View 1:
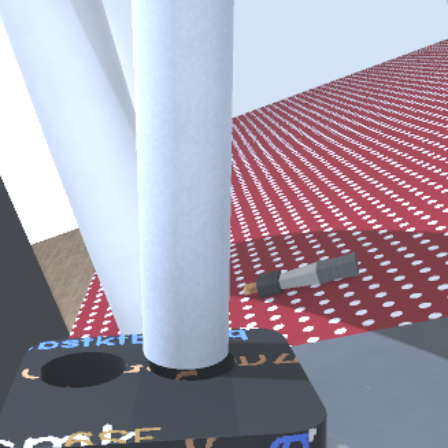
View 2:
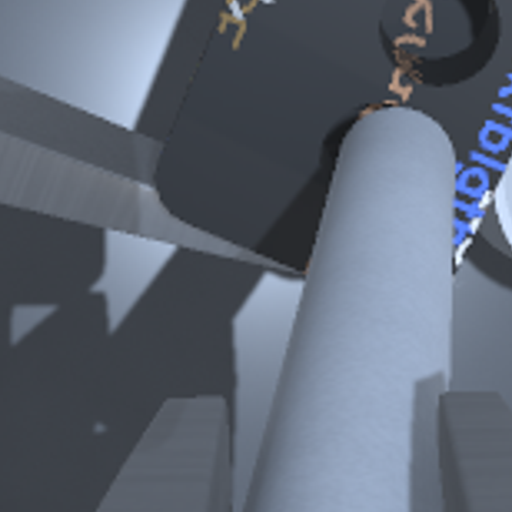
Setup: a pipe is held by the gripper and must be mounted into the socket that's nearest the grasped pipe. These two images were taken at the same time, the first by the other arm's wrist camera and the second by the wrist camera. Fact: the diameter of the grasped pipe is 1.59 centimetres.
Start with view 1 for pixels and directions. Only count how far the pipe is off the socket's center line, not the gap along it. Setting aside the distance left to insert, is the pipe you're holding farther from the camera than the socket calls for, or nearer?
Farther

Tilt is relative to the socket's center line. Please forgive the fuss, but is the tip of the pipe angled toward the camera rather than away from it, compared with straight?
No

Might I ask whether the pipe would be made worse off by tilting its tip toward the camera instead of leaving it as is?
No

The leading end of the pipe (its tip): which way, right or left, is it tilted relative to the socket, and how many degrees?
Left, 2°

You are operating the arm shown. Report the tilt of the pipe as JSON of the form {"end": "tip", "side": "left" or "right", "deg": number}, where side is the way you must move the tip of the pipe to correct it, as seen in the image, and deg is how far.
{"end": "tip", "side": "right", "deg": 2}

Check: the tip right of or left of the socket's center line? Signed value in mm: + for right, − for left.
-1

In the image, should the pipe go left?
No
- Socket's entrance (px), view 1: (192, 362)
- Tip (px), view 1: (185, 349)
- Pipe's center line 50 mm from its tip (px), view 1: (183, 69)
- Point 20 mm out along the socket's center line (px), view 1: (187, 257)
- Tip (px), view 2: (397, 164)
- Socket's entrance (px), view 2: (379, 160)
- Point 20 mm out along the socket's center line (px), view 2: (381, 205)
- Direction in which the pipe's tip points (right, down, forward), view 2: [0.13, -0.21, 0.97]
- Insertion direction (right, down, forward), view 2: [0.06, -0.20, 0.98]
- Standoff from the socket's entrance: 2 mm
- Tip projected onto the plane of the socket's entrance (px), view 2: (396, 160)
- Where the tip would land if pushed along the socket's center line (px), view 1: (186, 357)
